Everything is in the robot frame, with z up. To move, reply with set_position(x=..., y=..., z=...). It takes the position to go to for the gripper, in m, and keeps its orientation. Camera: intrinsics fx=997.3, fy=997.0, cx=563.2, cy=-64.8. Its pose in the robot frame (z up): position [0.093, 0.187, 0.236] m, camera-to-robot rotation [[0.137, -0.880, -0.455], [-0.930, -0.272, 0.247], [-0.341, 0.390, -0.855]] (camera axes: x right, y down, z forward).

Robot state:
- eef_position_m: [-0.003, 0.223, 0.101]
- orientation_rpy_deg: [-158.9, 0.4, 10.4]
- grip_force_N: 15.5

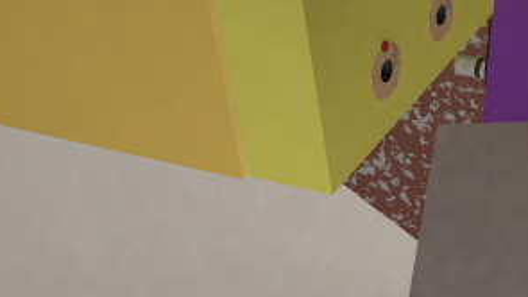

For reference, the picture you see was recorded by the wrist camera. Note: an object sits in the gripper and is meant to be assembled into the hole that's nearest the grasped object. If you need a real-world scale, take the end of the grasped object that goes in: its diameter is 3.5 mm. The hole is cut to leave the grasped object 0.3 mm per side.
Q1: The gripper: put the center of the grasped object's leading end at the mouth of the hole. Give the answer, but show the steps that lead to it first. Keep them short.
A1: Now at [-0.003, 0.223, 0.101]
Move by [-0.004, 0.011, 0.003]
x: -0.003 - 0.004 = -0.007
y: 0.223 + 0.011 = 0.234
z: 0.101 + 0.003 = 0.104
Answer: set_position(x=-0.007, y=0.234, z=0.104)
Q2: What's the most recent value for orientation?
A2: [-158.9, 0.4, 10.4]
